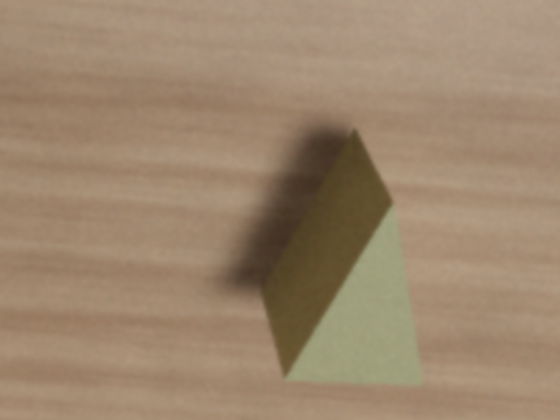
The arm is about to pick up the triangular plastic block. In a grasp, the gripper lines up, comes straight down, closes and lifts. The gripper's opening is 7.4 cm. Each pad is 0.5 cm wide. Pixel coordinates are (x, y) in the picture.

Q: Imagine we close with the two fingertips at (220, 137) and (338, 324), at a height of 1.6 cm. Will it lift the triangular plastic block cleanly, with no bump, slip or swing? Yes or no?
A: No
